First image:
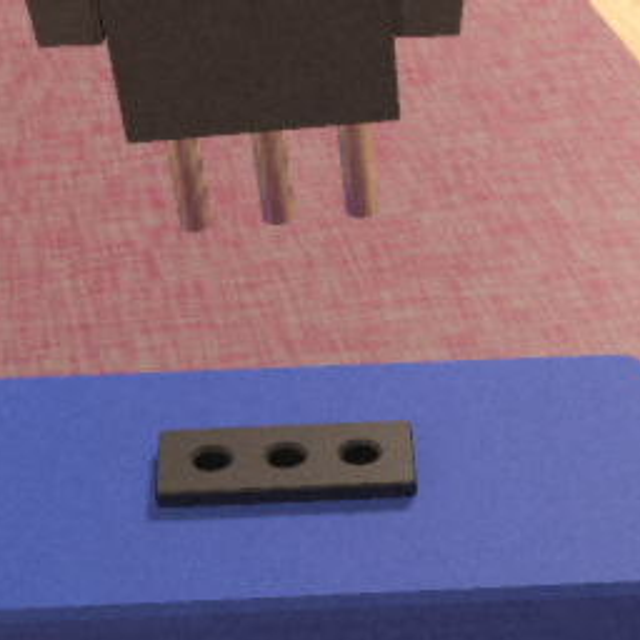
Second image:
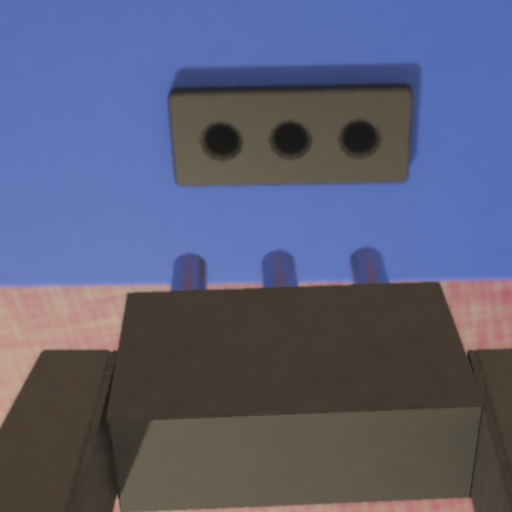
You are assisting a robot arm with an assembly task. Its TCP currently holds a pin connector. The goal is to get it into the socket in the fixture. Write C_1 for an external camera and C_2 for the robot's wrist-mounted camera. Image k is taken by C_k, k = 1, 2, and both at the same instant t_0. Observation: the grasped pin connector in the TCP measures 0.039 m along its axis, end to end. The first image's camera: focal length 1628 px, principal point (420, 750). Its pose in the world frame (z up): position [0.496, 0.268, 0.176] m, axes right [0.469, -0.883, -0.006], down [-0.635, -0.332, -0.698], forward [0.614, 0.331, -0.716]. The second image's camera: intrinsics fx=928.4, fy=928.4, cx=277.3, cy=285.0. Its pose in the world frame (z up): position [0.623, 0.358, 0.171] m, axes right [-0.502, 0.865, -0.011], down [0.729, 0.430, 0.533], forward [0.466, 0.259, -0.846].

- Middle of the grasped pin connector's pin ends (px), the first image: (279, 217)
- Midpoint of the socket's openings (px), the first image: (285, 455)
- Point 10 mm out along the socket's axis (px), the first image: (281, 402)
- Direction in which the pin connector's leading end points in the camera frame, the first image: [0.07, 0.70, 0.72]
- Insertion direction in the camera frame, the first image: [0.01, 0.70, 0.72]
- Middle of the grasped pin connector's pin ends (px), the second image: (278, 264)
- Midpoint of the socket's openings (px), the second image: (290, 140)
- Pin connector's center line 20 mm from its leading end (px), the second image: (286, 351)
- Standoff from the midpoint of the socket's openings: 40.9 mm
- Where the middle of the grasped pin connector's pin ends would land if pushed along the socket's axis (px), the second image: (280, 143)
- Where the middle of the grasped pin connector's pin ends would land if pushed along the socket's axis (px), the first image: (296, 452)

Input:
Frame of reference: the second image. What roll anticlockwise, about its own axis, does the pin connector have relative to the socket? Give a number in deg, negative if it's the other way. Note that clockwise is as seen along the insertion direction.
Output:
-1

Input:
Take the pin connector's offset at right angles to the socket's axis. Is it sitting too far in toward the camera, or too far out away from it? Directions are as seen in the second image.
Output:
Too far out away from it

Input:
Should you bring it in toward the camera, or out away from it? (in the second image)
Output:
In toward the camera

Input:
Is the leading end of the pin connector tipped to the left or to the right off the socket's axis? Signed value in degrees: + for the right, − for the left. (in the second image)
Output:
-3

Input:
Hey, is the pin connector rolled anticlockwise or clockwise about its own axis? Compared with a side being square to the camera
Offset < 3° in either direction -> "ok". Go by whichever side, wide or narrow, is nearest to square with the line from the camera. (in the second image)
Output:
Clockwise

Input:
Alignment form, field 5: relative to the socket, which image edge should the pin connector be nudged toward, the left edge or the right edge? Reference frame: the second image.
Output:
Right edge

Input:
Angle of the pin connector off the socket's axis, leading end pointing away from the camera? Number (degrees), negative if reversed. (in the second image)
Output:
0
